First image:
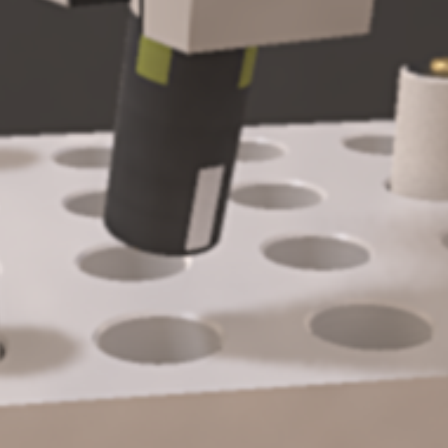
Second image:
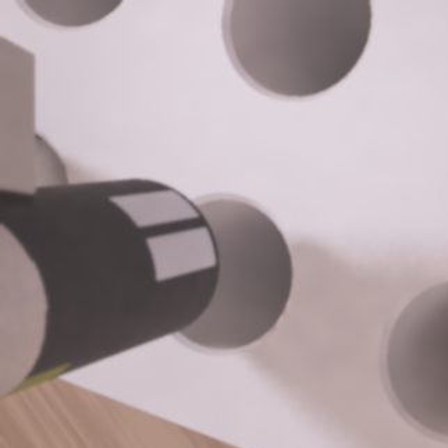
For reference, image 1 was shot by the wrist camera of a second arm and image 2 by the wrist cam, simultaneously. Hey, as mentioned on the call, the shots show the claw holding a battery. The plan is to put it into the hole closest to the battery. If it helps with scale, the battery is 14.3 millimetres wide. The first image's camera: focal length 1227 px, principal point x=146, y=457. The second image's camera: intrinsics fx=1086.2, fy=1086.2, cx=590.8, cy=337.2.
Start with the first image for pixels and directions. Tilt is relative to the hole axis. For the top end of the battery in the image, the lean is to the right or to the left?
right

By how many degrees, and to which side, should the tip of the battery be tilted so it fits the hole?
8.7° to the right

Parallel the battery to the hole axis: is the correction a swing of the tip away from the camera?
no

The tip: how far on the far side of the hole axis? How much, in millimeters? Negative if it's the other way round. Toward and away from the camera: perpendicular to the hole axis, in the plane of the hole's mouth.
0.9

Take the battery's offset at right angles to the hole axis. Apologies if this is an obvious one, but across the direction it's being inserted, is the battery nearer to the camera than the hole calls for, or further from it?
further

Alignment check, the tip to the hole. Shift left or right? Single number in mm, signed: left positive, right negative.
0.3

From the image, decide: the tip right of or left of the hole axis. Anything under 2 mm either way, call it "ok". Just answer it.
ok
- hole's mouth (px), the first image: x=159, y=336
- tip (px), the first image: x=161, y=229
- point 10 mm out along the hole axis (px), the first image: x=159, y=259
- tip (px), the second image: x=146, y=258
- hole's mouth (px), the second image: x=219, y=274
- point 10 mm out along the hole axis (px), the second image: x=162, y=268
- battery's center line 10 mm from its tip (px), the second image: x=81, y=273
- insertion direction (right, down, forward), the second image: [0.20, 0.00, 0.98]
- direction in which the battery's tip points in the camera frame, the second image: [0.13, -0.19, 0.97]
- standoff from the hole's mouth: 13.4 mm
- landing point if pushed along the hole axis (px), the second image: x=225, y=267
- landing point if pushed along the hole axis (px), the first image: x=161, y=333
